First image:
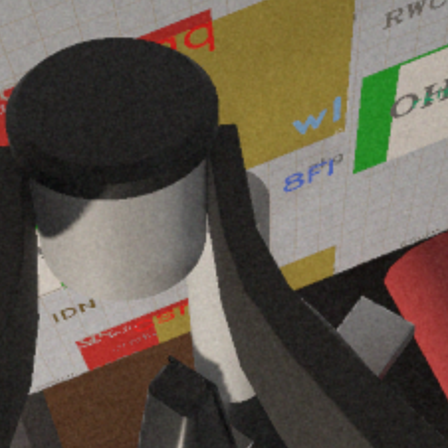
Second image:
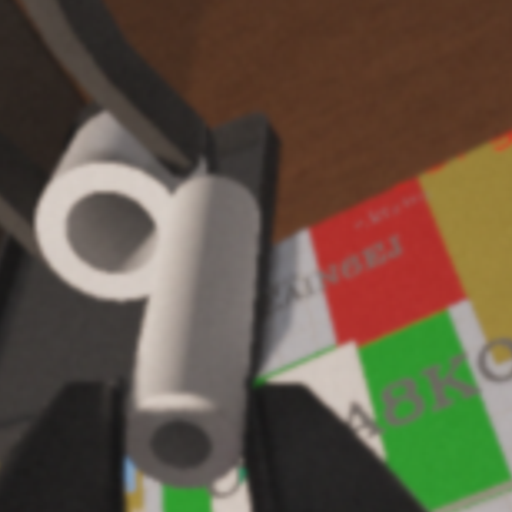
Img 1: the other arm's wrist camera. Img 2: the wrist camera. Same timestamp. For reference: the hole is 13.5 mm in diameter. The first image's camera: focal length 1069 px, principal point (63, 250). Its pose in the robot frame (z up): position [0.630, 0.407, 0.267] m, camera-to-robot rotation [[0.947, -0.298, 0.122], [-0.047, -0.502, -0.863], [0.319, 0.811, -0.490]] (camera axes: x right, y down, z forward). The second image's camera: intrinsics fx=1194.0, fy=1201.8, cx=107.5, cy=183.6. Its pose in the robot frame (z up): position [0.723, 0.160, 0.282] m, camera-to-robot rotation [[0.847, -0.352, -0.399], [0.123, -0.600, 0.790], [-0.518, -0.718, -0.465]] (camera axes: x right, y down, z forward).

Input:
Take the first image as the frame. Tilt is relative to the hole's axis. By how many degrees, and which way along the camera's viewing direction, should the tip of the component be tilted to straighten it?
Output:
3.2° away from the camera
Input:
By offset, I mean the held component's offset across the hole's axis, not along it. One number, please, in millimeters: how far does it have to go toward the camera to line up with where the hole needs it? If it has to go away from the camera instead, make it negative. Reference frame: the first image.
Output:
+7.5 mm
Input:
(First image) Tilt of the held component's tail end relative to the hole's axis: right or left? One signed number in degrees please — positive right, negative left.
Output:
2.2
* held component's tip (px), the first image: (224, 200)
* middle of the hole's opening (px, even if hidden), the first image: (122, 235)
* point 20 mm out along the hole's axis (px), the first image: (131, 325)
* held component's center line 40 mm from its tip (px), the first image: (230, 353)
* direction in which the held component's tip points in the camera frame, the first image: [-0.15, -0.60, -0.79]
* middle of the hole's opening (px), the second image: (111, 233)
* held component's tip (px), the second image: (213, 216)
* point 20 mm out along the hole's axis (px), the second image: (77, 313)
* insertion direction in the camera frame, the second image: [0.21, -0.46, 0.86]
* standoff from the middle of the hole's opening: 2.1 mm
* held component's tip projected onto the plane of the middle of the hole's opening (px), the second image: (215, 209)
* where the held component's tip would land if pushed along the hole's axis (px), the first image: (224, 189)
